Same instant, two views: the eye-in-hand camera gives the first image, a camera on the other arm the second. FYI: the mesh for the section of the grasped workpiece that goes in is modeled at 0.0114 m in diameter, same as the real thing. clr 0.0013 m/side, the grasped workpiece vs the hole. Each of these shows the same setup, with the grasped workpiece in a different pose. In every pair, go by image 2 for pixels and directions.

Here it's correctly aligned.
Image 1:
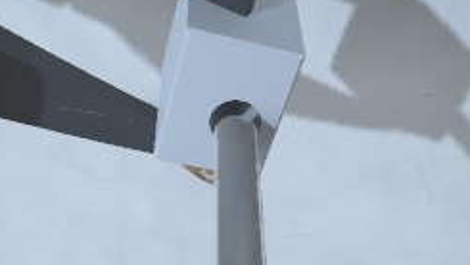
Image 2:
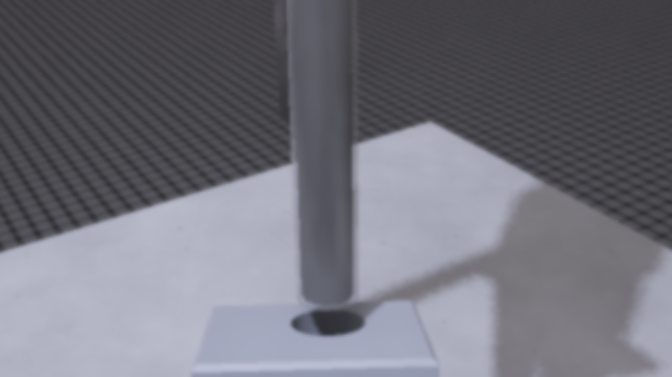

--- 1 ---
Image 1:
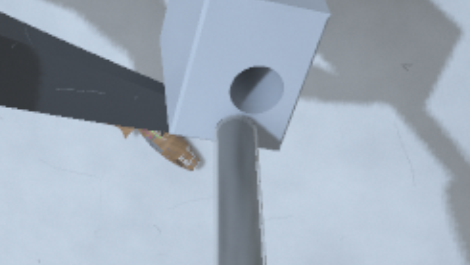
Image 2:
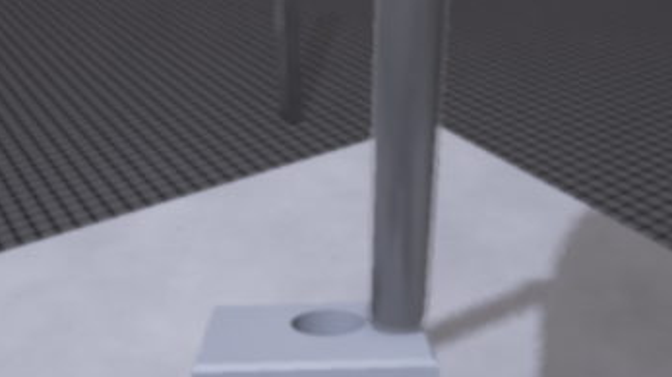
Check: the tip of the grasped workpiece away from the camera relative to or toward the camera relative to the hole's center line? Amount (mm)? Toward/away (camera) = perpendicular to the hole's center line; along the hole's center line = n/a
1.3 mm toward
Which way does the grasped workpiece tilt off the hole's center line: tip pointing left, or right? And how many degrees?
2° left
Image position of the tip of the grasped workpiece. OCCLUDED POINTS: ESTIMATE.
(397,321)
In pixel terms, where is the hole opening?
(328,322)

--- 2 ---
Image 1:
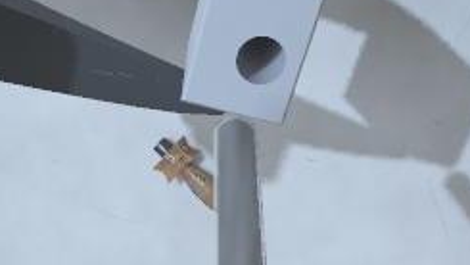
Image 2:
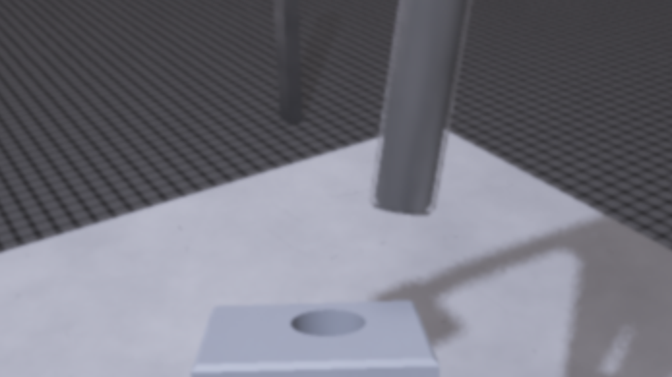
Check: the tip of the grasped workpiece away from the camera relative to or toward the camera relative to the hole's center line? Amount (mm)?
3.1 mm toward
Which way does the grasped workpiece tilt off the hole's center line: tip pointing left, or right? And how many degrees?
9° left
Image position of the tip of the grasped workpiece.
(401,209)
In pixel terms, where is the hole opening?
(328,322)

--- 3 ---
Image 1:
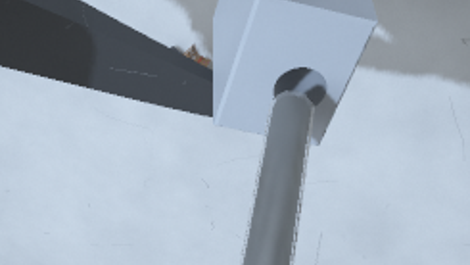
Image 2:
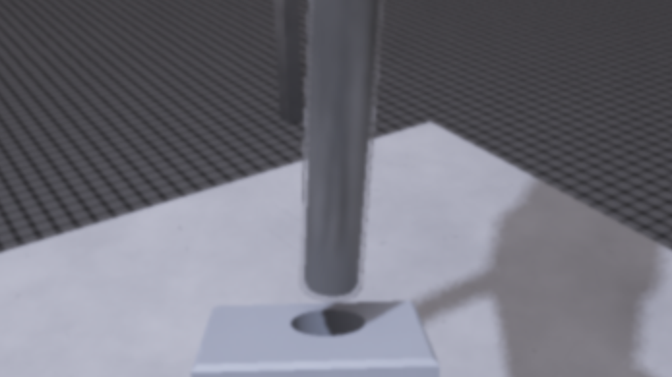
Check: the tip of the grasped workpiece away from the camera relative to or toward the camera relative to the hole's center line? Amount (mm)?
2.5 mm toward
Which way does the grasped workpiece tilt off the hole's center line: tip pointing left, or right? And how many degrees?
4° left
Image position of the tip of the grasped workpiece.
(330,289)
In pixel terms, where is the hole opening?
(328,322)

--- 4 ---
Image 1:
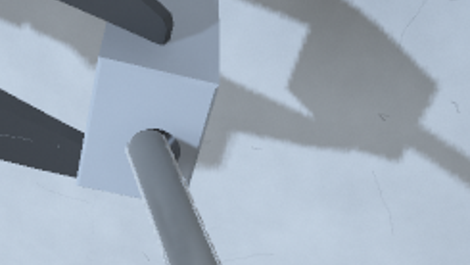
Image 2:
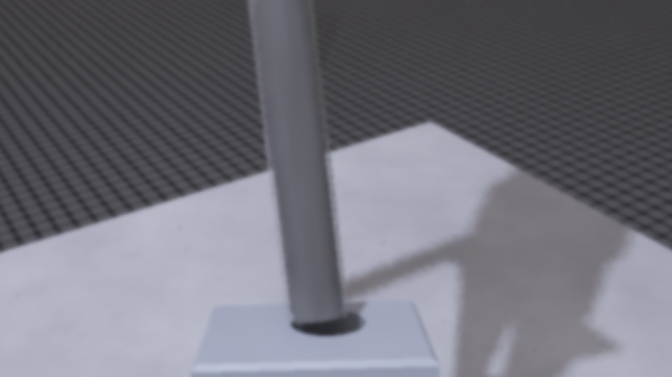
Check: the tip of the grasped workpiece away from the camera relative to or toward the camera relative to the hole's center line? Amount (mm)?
2.5 mm toward
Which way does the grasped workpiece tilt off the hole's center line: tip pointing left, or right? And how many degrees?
5° right
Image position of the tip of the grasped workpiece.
(317,319)
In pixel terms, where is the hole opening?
(328,322)
